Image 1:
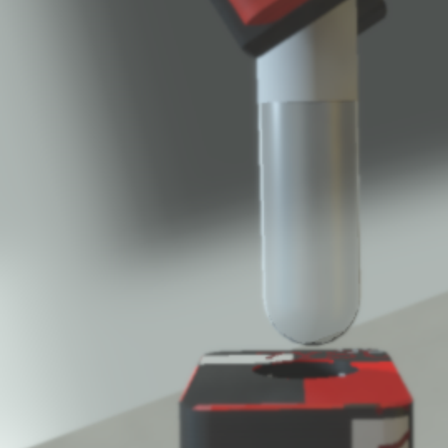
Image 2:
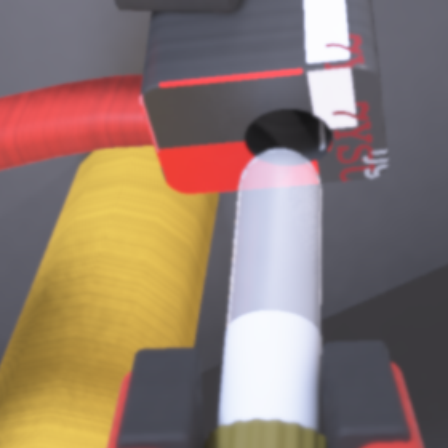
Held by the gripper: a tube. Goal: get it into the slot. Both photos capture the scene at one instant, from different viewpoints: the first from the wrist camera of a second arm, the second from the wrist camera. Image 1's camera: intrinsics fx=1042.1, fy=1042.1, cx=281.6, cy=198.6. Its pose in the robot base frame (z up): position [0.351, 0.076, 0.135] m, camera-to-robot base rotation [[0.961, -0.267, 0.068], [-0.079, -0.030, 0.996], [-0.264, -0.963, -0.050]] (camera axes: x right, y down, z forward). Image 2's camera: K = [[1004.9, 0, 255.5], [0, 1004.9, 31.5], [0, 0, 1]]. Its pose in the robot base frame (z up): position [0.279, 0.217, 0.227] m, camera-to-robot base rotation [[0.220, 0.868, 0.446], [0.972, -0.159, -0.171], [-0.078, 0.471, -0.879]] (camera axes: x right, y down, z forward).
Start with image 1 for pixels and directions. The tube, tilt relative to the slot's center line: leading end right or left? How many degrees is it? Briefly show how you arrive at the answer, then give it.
Leading end at [313, 344]
30 mm back along its center line: [307, 79]
If it were straight, that would be at [308, 80]
The difference has a component of 0.8 px left
At about 8.86 px/mm, that's 0.8 / 8.86 = 0.1 mm
Its rear end leans asin(0.1 / 30) = 0° that way
Answer: 0°
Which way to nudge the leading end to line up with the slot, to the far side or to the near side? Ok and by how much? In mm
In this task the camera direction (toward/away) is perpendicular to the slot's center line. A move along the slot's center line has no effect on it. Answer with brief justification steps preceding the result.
Image 1: leading end at [313, 344], slot at [306, 368]
Image 2: leading end at [281, 160], slot at [288, 139]
Let g be the gap along the axis, d the offset away from image 1's camera, and s the offset to the right in image 1
s ≈ 0.8 mm
In image 1 it looks 2.7 mm out along the axis: 0.98 g + 0.18 d = 2.7
In image 2 it looks -1.0 mm across the axis (right is positive): 1.0 d + 0.1 s = -1.0
Solving: g = 3.0 mm, d = -1.1 mm
Answer: Far side, 1.1 mm
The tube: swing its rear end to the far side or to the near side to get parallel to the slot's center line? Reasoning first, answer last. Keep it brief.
If it were straight, the tube would be seen about 81° from end-on
It's seen about 78° from end-on
Its rear end leans 81 - 78 = 3° to the near side, so its leading end points to the far side
Answer: Far side
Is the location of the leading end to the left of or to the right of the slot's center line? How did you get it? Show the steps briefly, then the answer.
Leading end at [313, 344], slot at [306, 368]
Gap along the axis ≈ 3.0 mm
Pushed straight in, it lands at [313, 370]
Its miss has a component of 7.1 px right
Scale that way ≈ 8.72 px/mm
Offset = 7.1 / 8.72 = 0.8 mm
Answer: Right
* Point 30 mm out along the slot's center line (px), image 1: [301, 107]
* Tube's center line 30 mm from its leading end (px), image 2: [272, 356]
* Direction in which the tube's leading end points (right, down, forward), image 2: [0.05, -0.67, 0.74]
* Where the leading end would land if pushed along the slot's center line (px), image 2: [281, 143]
